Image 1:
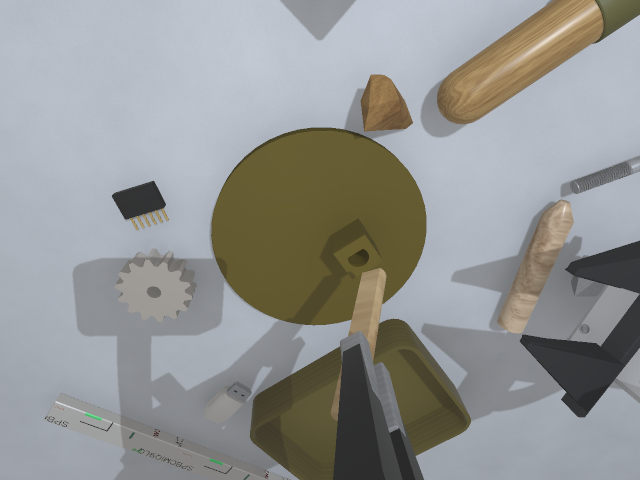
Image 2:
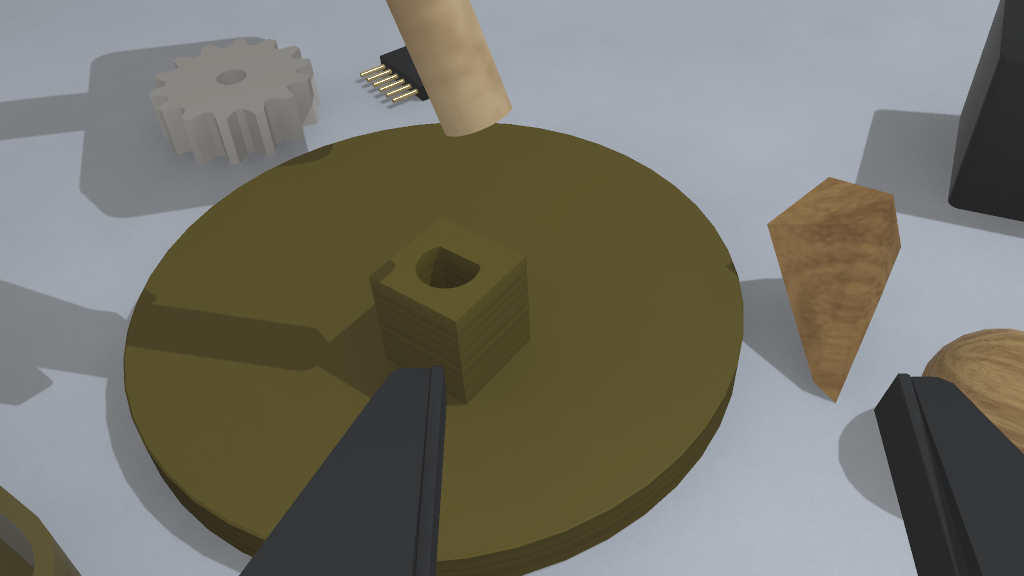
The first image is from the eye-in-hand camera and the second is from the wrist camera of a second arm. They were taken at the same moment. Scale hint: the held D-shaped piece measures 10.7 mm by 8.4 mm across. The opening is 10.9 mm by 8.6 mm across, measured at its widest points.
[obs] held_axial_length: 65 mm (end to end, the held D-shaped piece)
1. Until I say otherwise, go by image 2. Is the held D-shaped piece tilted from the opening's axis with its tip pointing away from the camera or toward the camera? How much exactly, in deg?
14.7° toward
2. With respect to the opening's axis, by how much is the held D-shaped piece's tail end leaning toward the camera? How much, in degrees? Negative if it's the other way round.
-14.7
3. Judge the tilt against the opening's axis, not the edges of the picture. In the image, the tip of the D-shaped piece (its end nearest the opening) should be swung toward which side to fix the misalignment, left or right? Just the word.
left
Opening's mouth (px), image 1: (358, 257)
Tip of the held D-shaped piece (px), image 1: (374, 275)
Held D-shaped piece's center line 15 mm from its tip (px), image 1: (369, 300)
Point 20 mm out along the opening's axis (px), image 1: (365, 278)
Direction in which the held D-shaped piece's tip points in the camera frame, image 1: [0.23, -0.63, 0.74]
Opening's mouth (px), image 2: (448, 266)
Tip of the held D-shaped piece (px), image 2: (478, 118)
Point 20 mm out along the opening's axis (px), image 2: (435, 167)
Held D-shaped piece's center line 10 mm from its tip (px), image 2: (451, 54)
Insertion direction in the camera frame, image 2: [0.05, 0.73, 0.68]
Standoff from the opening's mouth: 28 mm
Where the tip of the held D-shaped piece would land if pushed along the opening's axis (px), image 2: (490, 263)
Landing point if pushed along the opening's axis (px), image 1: (363, 245)
